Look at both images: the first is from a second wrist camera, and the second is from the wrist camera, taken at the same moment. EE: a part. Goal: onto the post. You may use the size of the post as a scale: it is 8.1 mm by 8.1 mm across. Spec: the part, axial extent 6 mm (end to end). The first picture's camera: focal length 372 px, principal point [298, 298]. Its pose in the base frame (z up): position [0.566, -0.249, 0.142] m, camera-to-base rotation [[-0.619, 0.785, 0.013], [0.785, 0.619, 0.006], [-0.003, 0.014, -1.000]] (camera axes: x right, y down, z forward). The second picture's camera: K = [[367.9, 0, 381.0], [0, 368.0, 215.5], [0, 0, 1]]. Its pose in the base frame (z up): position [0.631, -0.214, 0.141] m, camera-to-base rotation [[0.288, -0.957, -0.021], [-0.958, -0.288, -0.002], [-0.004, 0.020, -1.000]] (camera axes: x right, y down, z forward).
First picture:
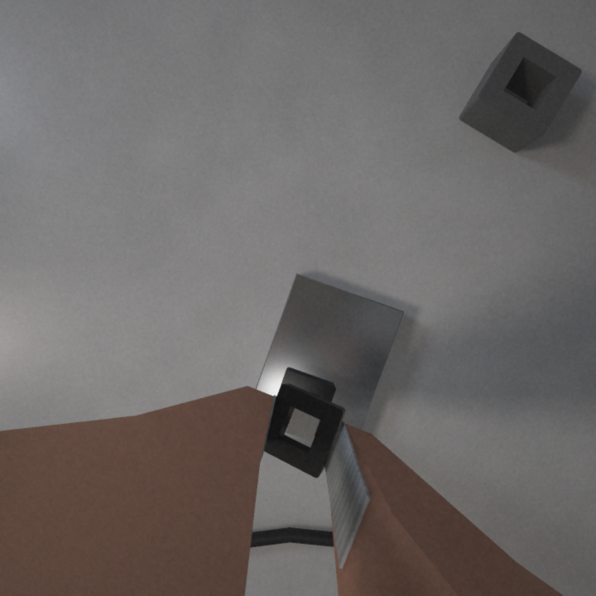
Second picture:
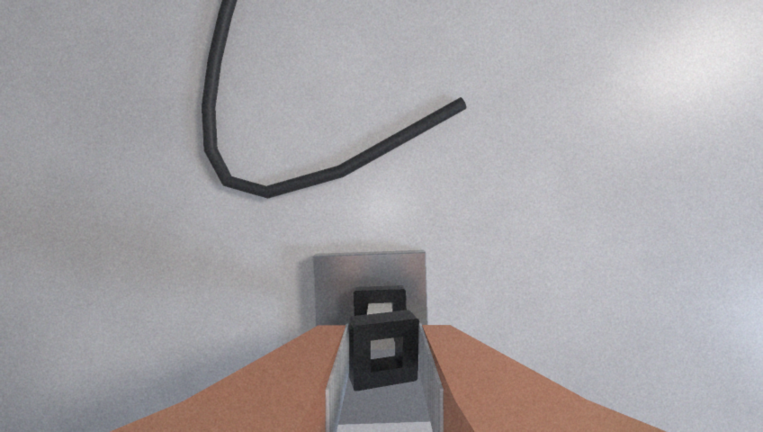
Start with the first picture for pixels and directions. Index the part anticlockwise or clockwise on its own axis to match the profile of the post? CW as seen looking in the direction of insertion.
anticlockwise
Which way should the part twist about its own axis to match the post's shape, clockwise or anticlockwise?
anticlockwise
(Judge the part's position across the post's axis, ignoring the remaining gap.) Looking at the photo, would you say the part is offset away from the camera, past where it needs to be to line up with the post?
No
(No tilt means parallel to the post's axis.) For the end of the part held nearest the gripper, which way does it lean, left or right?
left
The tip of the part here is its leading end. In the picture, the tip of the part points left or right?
right
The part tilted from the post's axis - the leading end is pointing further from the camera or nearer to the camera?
further
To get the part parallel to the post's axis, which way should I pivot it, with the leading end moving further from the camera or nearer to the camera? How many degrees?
14° nearer
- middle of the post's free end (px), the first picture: [303, 424]
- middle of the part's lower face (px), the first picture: [304, 426]
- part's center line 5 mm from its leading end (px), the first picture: [300, 428]
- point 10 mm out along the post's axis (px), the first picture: [304, 437]
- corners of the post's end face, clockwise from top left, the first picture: [295, 406], [321, 415], [312, 441], [285, 432]
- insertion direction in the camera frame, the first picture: [0.00, -0.01, 1.00]
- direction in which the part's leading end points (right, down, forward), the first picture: [0.23, 0.21, 0.95]
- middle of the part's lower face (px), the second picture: [380, 343]
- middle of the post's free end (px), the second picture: [379, 335]
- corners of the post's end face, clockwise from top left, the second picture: [365, 322], [393, 321], [394, 349], [366, 350]
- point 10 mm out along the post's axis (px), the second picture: [379, 348]
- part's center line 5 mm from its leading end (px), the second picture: [385, 351]
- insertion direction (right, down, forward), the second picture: [0.00, -0.02, 1.00]
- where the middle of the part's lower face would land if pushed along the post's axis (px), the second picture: [380, 338]
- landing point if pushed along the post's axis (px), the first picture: [304, 421]
